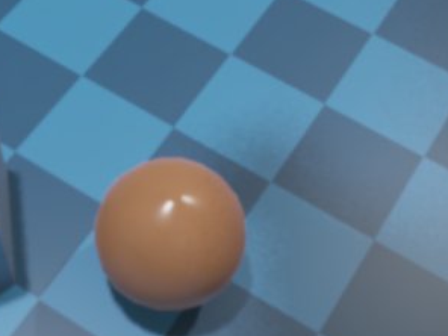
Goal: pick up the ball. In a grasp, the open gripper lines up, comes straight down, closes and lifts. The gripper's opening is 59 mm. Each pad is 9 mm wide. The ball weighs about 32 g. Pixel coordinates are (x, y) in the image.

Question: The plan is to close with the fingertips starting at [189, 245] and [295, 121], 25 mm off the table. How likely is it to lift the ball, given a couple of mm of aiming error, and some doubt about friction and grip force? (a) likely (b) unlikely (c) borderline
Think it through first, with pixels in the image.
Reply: Way in: a finger hits the ball at [182, 205].
Answer: b
